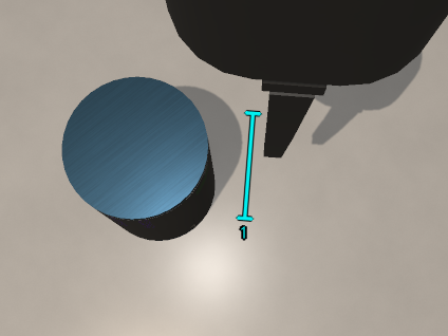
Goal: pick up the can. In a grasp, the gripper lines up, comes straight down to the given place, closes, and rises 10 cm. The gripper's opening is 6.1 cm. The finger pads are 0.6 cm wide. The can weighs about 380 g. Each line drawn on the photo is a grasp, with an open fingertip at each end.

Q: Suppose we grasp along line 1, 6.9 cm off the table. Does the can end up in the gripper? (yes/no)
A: no
